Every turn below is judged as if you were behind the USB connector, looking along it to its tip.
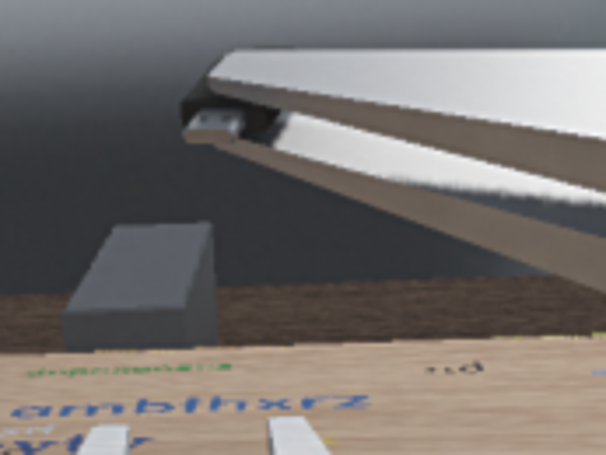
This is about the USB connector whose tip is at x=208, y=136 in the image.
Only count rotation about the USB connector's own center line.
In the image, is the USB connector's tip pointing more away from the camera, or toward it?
toward
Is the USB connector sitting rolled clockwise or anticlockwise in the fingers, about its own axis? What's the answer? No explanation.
clockwise
